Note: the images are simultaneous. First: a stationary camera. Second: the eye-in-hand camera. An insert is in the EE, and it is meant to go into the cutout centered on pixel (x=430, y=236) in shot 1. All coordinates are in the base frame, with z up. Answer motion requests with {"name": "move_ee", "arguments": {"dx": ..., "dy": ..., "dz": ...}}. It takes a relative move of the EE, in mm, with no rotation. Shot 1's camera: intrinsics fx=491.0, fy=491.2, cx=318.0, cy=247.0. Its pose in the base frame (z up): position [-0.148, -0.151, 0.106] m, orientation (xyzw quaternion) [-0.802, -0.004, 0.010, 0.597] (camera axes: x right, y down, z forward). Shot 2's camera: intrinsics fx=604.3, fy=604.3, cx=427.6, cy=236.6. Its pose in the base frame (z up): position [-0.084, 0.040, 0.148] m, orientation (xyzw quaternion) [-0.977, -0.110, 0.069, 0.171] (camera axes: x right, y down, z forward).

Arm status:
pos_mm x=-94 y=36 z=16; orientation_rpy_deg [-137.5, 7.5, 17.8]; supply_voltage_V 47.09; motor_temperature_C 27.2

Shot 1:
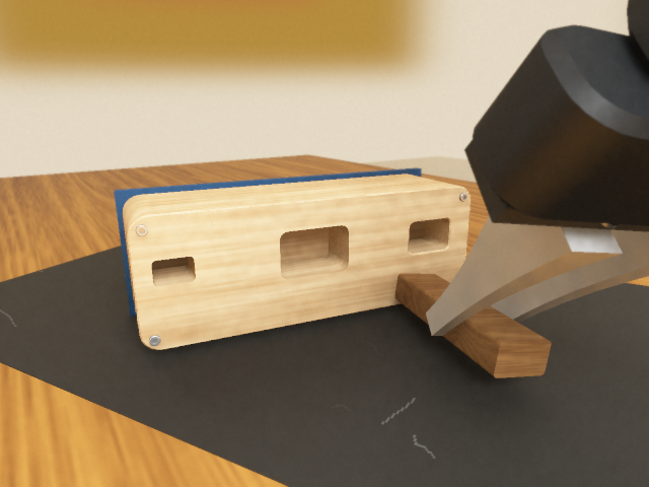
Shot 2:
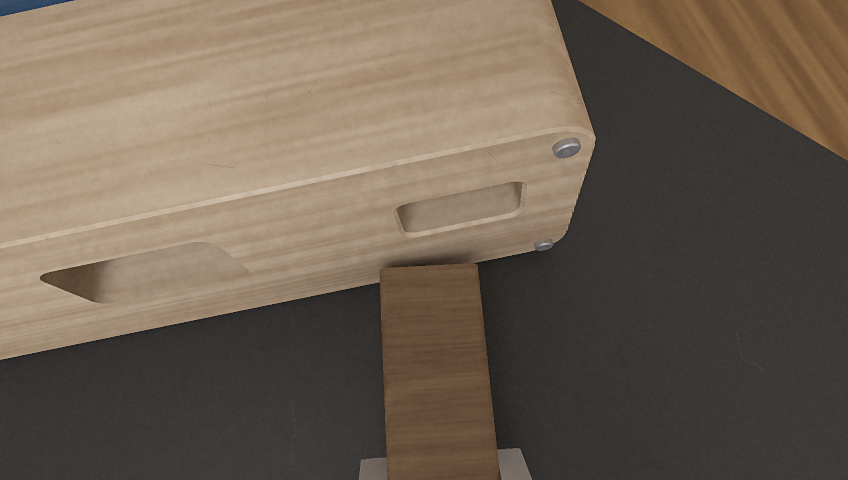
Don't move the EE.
{"name": "move_ee", "arguments": {"dx": 0, "dy": 0, "dz": 0}}
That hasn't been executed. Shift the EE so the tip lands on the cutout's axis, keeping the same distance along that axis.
{"name": "move_ee", "arguments": {"dx": 9, "dy": 4, "dz": 23}}
